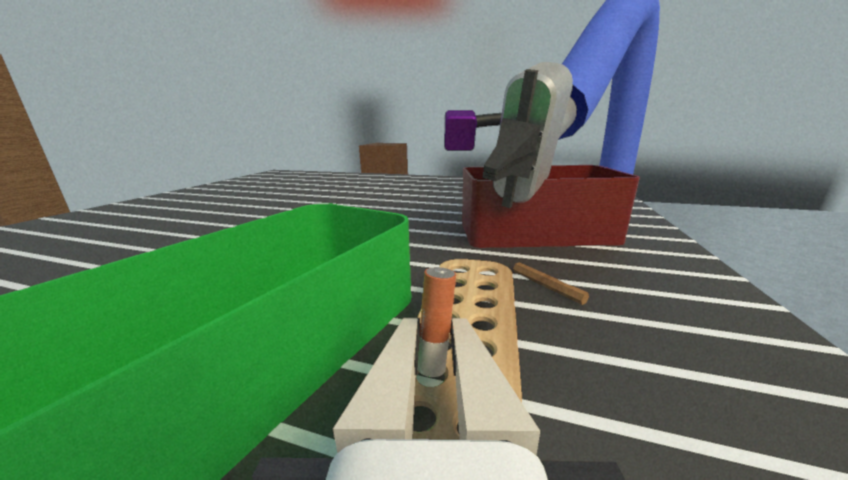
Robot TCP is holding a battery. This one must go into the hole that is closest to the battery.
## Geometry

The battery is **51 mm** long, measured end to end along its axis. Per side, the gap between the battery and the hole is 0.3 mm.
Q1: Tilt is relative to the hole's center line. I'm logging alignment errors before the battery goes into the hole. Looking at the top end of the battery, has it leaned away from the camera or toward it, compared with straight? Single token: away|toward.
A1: away
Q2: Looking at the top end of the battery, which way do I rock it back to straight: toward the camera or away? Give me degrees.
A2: Toward the camera, 5.8°
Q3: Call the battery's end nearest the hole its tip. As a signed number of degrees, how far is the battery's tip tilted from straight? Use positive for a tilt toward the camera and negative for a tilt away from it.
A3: +5.8°
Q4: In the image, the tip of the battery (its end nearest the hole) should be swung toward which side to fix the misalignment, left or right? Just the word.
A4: right
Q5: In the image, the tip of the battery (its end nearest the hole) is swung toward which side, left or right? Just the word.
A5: left
